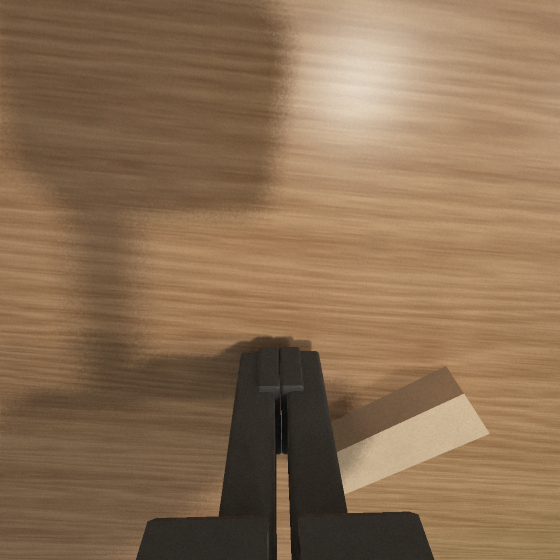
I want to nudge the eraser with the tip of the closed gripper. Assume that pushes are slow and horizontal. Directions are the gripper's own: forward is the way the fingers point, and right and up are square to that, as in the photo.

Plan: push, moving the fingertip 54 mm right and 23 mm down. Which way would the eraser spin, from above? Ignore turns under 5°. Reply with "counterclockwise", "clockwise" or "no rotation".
clockwise

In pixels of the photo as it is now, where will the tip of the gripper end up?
(437, 425)

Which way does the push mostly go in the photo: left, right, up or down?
right

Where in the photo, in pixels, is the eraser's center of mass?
(392, 433)

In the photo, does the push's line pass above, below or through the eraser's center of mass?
Above it
